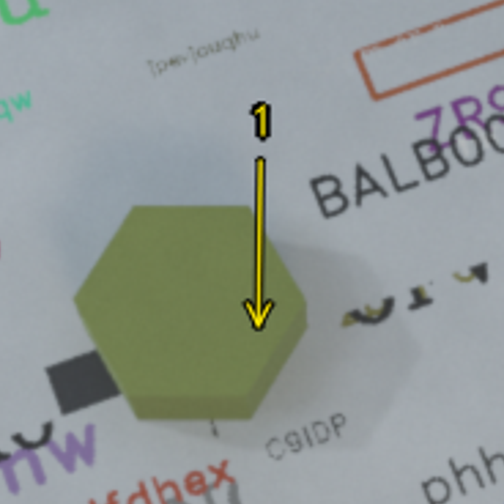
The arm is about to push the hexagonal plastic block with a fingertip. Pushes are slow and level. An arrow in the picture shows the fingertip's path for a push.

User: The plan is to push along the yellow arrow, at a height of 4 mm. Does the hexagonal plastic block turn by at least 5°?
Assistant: Yes
